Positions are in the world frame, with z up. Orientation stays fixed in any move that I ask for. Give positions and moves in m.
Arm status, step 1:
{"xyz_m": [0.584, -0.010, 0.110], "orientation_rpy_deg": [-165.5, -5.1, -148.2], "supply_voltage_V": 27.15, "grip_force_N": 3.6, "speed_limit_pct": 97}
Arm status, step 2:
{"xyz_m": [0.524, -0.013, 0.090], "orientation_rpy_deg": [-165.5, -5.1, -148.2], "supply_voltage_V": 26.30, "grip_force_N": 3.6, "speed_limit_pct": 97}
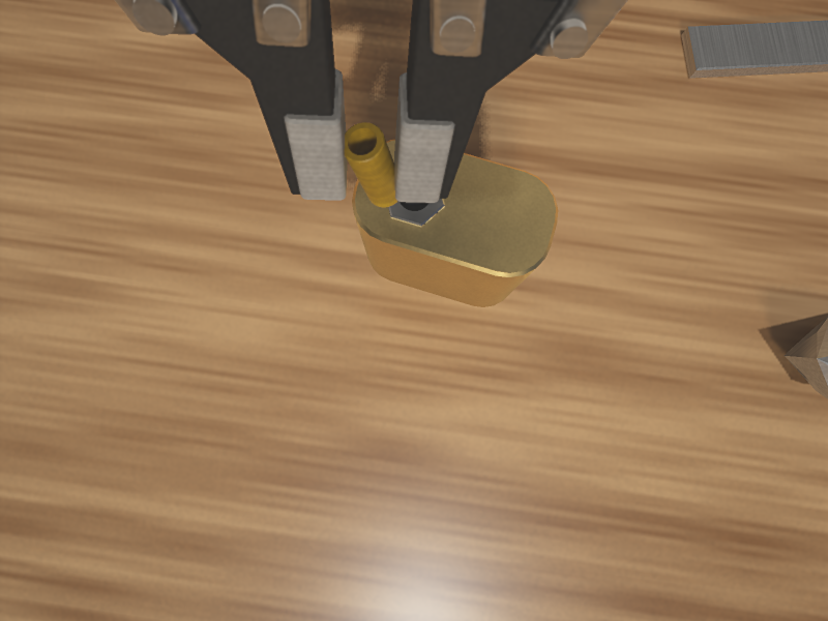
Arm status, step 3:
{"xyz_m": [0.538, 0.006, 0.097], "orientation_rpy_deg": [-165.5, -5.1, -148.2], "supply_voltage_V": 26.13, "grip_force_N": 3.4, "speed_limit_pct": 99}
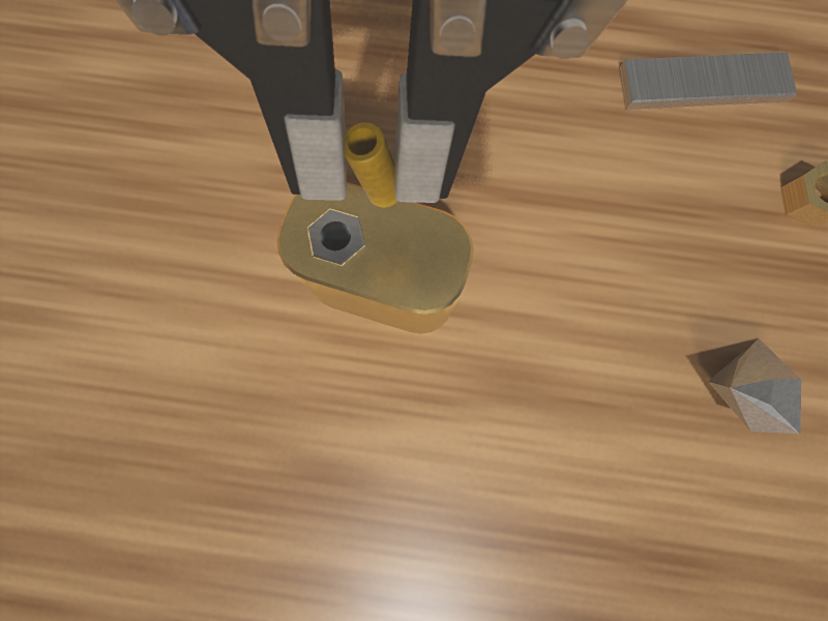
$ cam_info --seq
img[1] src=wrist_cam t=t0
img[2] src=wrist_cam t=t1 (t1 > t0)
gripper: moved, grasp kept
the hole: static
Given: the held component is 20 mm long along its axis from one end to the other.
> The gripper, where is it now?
[0.538, 0.006, 0.097]
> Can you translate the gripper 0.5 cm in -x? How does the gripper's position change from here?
[-0.005, 0.000, 0.000]
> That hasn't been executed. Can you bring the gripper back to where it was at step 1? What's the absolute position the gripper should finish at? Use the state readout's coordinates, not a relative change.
[0.584, -0.010, 0.110]
